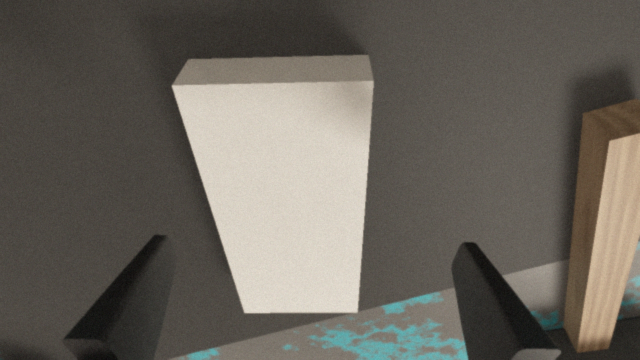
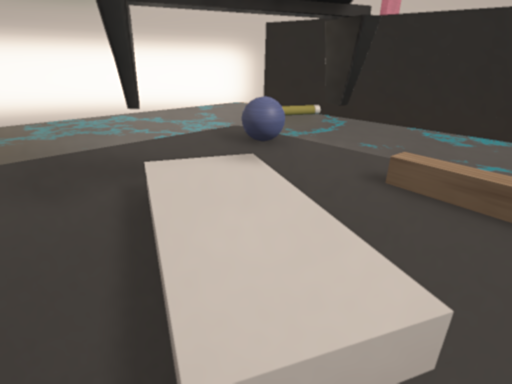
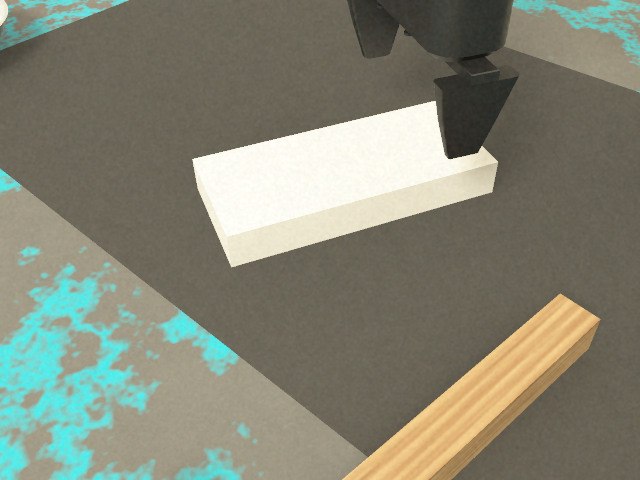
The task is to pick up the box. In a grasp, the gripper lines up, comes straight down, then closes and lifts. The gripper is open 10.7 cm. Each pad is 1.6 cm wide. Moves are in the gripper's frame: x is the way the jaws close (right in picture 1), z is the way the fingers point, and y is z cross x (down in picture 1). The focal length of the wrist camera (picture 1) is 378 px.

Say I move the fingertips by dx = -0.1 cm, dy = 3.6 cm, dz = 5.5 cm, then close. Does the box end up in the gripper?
Yes.

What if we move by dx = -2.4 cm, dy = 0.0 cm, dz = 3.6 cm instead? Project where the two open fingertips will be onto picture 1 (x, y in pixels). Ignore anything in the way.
(144, 181) and (381, 187)

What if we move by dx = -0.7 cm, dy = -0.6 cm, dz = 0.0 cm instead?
(150, 238) and (440, 245)

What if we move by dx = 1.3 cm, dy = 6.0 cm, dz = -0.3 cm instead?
(228, 331) and (452, 336)
